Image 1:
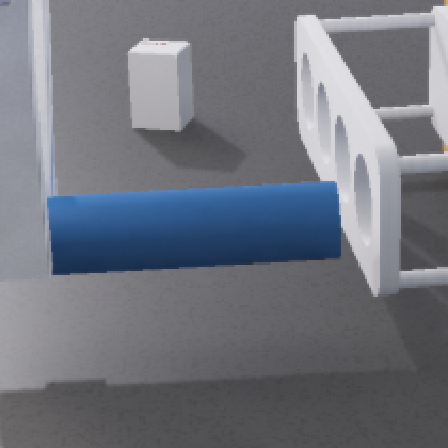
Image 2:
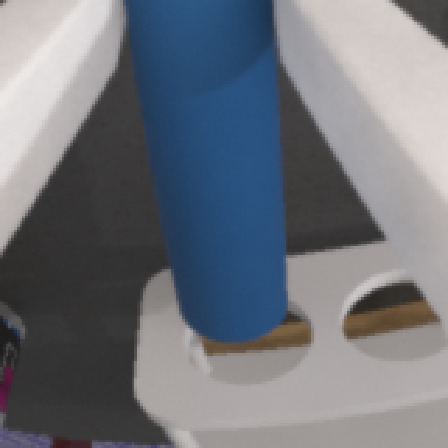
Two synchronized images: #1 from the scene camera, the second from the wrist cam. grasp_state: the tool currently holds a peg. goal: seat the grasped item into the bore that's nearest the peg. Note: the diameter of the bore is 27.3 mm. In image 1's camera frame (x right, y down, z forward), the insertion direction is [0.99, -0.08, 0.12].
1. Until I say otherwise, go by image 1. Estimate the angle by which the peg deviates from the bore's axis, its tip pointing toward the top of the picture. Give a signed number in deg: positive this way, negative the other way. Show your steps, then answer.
Tip at x=337, y=219
50 mm back along its center line: x=166, y=229
If it were straight, that would be at x=166, y=234
The difference has a component of 4.4 px toward the top of the picture
At about 3.45 px/mm, that's 4.4 / 3.45 = 1.3 mm
Its rear end leans asin(1.3 / 50) = 1° that way, so its tip points toward the bottom of the picture
Answer: -1
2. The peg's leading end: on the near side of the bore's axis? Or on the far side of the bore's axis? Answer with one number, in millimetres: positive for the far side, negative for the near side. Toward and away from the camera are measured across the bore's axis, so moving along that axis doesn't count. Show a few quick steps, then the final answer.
Image 1: tip at x=337, y=219, bore at x=363, y=199
Image 2: tip at x=233, y=303, bore at x=247, y=336
Let g be the gap along the axis, d the offset away from image 1's camera, and s the offset downward in image 1
s ≈ 5.3 mm
In image 1 it looks 8.0 mm out along the axis: 0.98 g + 0.18 d = 8.0
In image 2 it looks -0.9 mm across the axis (right is positive): 0.97 d - 0.24 s = -0.9
Solving: g = 8.1 mm, d = 0.4 mm
Answer: 0.4
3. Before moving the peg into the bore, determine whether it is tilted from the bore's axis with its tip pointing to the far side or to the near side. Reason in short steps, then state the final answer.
If it were straight, the peg would be seen about 81° from end-on
It's seen about 85° from end-on
Its rear end leans 85 - 81 = 4° to the far side, so its tip points to the near side
Answer: Near side
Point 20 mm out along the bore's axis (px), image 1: x=295, y=205
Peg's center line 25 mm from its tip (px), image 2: x=225, y=240
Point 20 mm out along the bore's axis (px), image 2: x=234, y=292
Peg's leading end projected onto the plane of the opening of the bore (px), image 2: x=238, y=320
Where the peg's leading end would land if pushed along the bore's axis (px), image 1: x=364, y=217
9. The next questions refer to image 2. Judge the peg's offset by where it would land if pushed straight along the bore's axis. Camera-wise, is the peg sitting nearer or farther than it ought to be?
farther
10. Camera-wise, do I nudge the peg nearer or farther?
nearer
